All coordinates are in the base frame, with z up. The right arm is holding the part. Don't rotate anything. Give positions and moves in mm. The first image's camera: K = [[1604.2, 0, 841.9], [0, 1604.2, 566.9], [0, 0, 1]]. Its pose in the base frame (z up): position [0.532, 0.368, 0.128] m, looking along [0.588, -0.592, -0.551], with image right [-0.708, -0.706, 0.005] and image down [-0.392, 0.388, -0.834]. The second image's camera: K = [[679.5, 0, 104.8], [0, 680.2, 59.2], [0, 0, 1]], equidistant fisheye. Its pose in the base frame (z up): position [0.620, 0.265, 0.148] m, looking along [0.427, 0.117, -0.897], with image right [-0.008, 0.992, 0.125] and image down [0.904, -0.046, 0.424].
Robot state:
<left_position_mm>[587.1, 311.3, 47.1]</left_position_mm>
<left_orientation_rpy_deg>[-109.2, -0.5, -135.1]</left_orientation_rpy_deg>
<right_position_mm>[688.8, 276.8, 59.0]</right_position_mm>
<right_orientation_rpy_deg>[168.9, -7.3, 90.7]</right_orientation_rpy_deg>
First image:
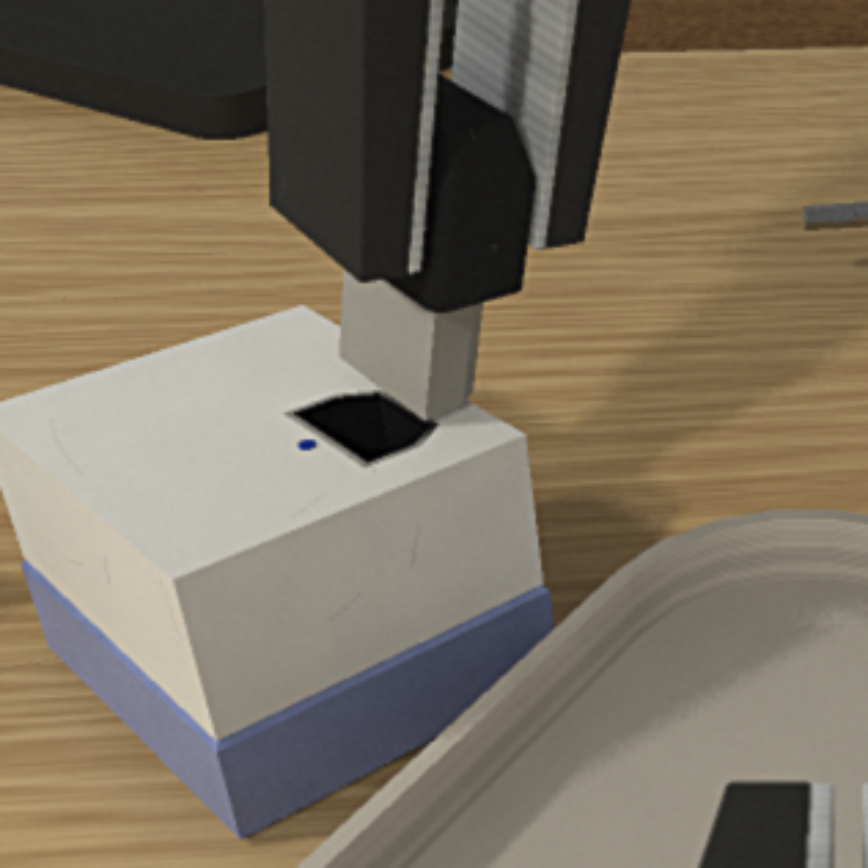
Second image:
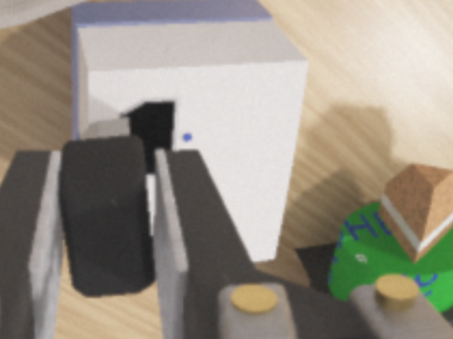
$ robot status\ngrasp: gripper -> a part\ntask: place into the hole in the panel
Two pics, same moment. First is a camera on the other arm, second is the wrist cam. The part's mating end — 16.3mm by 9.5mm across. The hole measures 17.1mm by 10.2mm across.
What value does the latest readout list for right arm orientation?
[168.9, -7.3, 90.7]
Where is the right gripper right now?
[688.8, 276.8, 59.0]
